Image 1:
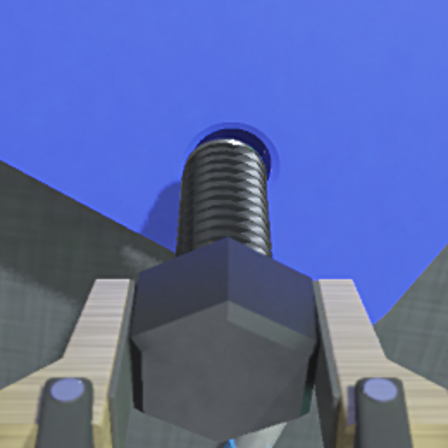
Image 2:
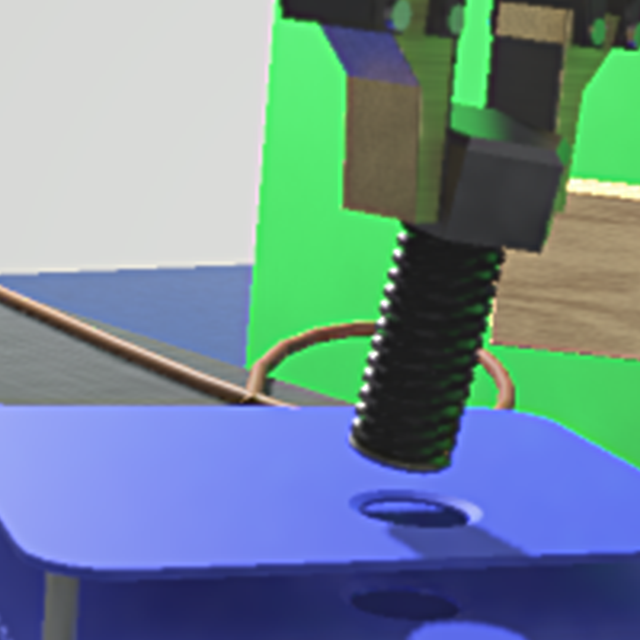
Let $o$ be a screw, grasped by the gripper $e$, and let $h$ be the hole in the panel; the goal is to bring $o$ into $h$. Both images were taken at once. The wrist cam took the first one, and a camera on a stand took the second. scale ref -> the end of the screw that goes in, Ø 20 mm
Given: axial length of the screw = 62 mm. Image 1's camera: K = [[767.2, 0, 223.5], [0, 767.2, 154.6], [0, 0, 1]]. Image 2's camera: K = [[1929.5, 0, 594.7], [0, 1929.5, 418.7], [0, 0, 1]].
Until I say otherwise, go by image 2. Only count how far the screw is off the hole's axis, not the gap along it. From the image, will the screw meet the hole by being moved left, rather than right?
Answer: No
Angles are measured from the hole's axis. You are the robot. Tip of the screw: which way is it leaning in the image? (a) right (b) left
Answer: b
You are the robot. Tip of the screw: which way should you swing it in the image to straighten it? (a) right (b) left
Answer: a
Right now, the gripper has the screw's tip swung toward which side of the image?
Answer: Left
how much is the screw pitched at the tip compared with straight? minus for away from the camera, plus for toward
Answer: -6°
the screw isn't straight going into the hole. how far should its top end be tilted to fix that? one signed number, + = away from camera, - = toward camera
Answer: +6°
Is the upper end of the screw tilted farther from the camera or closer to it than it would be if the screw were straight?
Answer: closer
